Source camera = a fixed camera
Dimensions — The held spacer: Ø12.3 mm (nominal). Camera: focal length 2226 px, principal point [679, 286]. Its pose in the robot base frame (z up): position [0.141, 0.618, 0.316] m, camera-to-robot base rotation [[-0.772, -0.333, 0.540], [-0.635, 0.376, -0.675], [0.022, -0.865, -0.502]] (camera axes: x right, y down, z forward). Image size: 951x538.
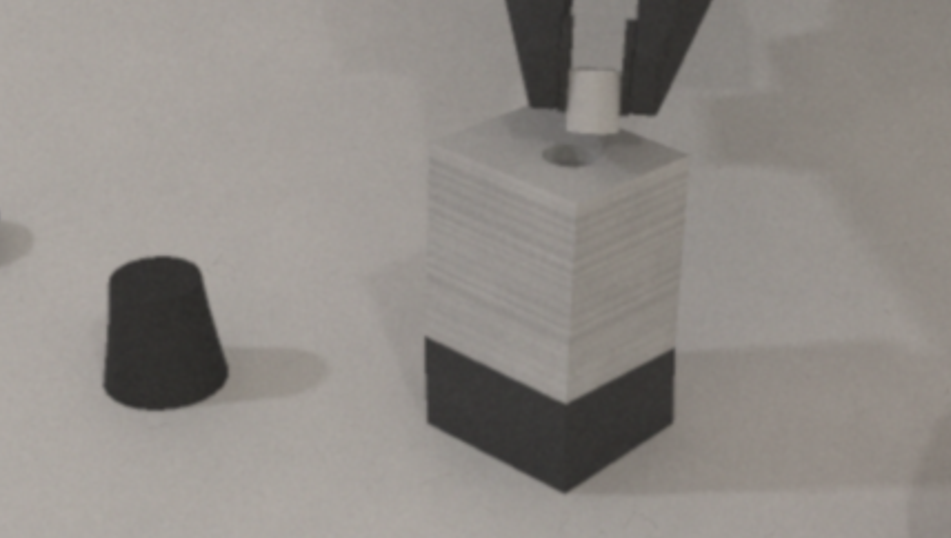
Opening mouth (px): [569, 155]
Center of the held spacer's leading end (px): [592, 130]
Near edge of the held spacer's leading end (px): [592, 133]
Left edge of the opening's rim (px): [541, 154]
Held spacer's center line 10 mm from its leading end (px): [594, 87]
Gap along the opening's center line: 9.2 mm
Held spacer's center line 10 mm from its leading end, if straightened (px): [594, 90]
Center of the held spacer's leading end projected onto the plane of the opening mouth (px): [590, 166]
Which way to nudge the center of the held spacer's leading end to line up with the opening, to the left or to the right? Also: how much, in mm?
Left, 5.0 mm
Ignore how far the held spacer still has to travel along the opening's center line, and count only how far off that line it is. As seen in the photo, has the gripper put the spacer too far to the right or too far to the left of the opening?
It has put it too far to the right.
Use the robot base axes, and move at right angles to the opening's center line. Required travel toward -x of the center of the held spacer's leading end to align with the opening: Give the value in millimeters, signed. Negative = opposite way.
-7.4
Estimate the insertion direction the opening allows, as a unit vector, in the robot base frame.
[0.00, 0.08, -1.00]
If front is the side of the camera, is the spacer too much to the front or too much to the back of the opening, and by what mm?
Too much to the front, 5.6 mm.
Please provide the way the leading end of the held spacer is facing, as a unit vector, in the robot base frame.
[-0.19, 0.27, -0.94]
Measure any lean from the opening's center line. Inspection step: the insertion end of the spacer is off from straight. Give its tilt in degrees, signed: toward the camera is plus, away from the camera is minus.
16°
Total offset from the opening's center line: 7.5 mm
